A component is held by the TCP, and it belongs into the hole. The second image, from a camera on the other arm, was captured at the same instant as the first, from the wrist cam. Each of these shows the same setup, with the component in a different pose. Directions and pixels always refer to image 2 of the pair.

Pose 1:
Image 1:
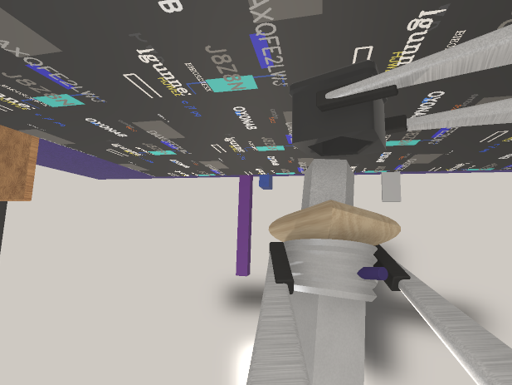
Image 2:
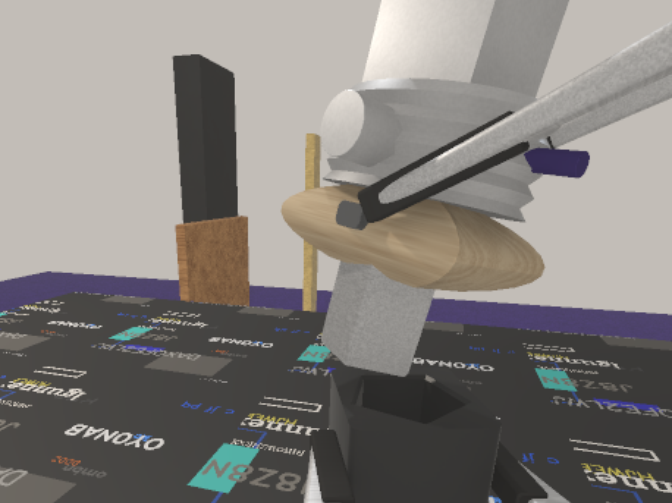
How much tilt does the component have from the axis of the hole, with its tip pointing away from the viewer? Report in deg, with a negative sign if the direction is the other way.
-4

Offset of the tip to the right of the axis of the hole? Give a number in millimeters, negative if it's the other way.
-11.1

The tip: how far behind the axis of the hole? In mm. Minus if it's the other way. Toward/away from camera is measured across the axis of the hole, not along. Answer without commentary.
+6.0

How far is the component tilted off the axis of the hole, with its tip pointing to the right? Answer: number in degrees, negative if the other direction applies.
-12
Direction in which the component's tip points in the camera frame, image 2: [-0.22, 0.92, 0.31]
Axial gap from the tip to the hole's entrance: 7.5 mm

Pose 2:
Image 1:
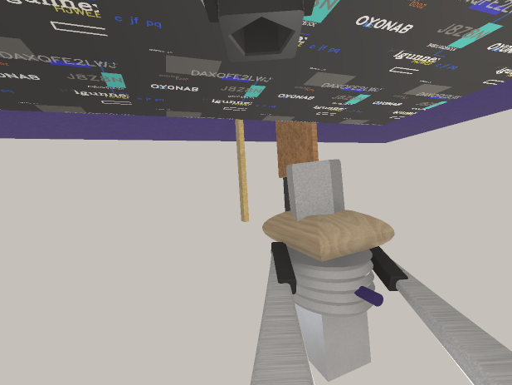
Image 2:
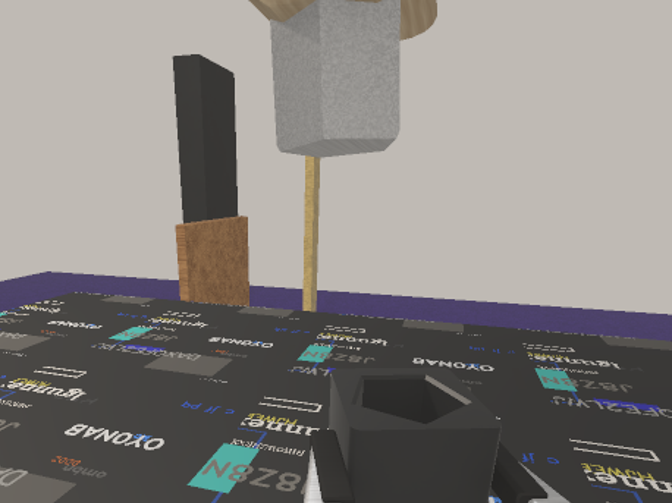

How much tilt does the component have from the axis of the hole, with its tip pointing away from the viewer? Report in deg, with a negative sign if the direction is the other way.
-5

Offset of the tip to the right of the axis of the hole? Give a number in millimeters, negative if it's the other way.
-19.9

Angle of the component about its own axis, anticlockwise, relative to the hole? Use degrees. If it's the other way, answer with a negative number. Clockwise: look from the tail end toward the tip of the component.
-22

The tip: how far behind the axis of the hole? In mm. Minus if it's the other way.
-4.7

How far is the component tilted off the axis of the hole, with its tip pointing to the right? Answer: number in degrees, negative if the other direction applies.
+4
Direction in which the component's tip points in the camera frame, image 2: [0.05, 0.97, 0.25]
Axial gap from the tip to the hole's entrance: 60.7 mm
